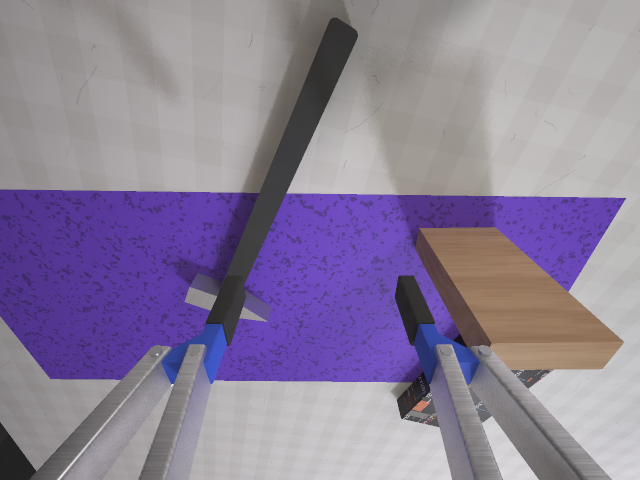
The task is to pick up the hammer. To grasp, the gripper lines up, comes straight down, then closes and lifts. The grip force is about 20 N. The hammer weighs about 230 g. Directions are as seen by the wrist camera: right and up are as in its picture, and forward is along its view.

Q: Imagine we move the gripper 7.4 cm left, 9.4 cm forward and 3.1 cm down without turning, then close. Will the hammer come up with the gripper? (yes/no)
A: no

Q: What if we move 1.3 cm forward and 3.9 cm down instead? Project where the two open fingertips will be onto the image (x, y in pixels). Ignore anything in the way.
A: [250, 347] and [390, 347]

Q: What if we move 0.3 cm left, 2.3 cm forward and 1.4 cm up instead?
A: [250, 259] and [382, 259]

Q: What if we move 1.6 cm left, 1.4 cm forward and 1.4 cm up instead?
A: [224, 259] and [364, 259]
